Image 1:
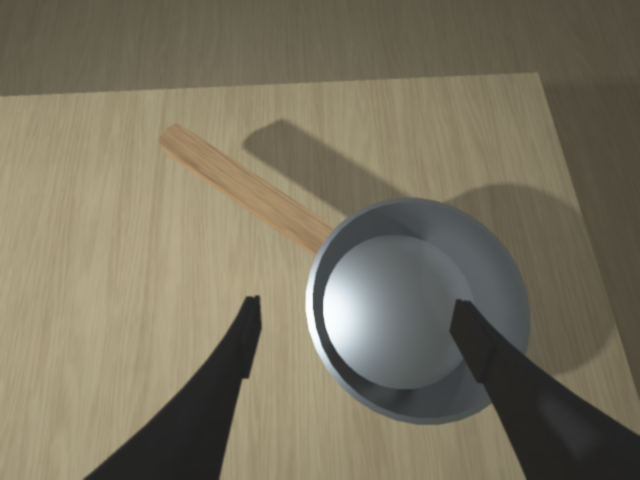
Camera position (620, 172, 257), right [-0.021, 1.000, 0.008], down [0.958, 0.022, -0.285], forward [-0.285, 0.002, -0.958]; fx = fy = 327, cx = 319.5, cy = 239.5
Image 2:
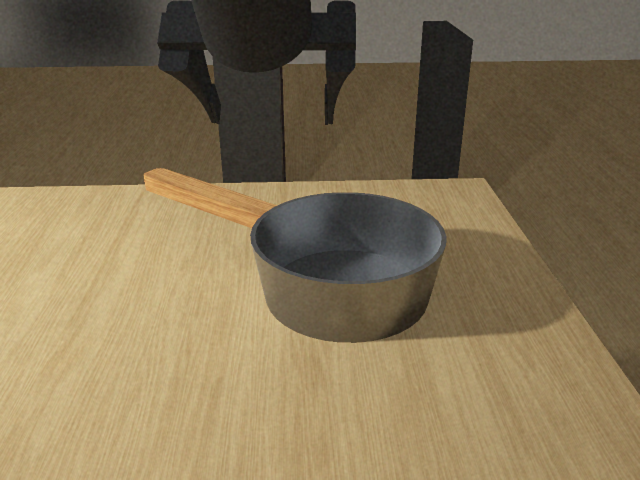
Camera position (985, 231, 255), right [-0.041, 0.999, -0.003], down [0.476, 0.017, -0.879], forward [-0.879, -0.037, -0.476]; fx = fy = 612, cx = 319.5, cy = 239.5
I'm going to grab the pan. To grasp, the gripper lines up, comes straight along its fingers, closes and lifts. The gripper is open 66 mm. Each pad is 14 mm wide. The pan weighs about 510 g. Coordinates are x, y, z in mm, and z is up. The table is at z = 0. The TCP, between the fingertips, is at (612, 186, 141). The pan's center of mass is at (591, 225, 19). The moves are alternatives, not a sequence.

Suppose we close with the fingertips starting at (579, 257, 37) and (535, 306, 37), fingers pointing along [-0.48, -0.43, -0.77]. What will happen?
It swings in the fingers, since they grip too far from its center of mass.

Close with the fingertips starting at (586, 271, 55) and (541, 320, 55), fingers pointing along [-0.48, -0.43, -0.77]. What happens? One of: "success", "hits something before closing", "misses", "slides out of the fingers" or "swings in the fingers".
slides out of the fingers

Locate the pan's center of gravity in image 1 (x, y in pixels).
(391, 296)

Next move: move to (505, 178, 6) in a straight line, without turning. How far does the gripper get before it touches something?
About 115 mm

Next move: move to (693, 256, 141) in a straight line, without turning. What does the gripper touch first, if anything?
Nothing
